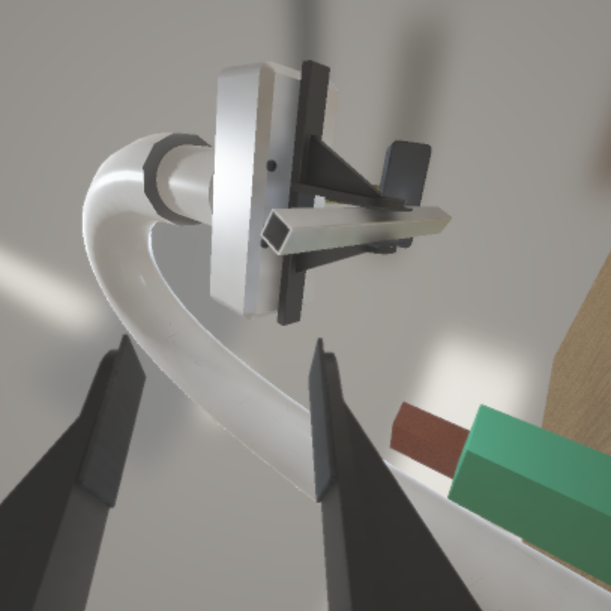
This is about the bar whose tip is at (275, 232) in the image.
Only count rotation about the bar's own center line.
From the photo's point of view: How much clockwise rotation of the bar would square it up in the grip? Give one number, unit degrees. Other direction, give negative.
-27
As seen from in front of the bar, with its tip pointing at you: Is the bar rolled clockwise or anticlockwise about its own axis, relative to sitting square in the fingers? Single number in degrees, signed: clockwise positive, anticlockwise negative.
27
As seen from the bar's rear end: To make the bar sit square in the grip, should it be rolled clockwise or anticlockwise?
clockwise
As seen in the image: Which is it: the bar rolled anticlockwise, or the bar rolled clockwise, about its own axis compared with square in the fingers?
clockwise
